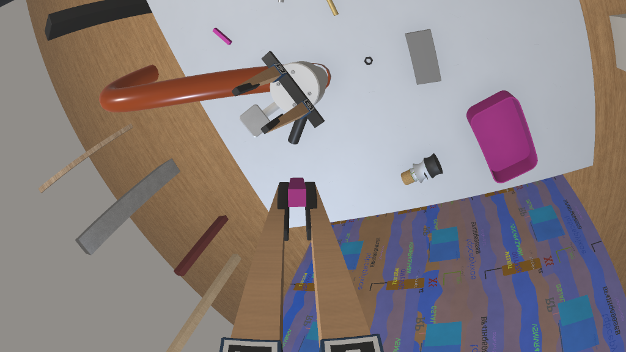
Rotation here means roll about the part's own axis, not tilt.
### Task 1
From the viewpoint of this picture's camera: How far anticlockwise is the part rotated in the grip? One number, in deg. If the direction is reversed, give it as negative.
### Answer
0
